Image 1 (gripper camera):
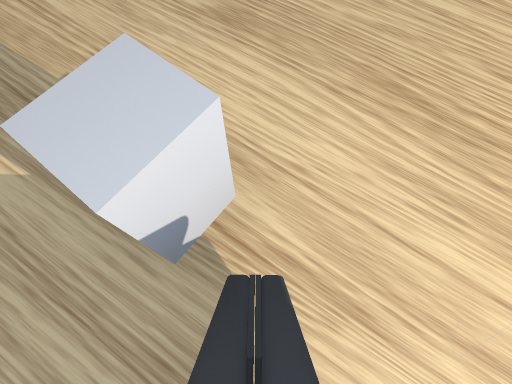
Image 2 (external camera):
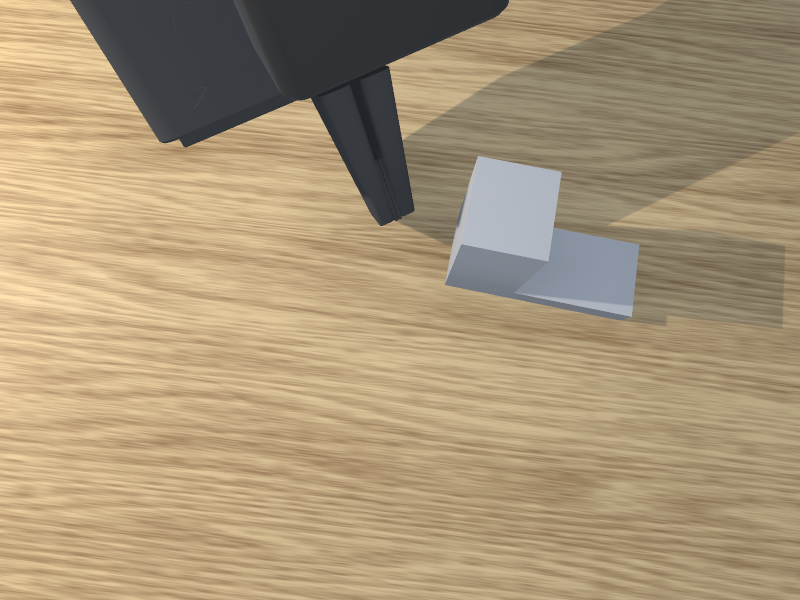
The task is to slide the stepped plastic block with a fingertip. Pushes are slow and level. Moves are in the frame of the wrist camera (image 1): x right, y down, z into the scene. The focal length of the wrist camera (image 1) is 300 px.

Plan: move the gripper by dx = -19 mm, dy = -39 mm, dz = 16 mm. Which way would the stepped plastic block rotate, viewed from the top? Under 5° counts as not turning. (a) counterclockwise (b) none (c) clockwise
a

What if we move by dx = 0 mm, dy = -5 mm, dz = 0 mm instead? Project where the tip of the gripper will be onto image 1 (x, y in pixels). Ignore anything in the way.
(255, 280)

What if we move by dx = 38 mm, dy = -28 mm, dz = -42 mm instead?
(482, 215)

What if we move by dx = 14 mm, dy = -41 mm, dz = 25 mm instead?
(290, 168)

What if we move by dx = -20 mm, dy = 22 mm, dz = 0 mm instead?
(189, 367)
